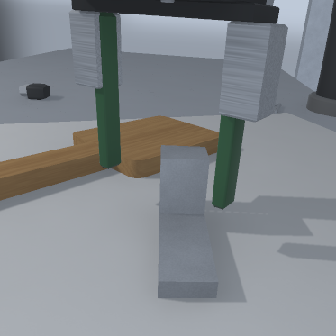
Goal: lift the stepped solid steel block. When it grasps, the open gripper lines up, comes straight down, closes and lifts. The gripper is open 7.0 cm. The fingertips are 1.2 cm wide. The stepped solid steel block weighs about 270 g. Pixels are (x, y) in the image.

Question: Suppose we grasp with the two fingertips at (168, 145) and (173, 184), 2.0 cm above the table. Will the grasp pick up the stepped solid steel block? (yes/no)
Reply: no
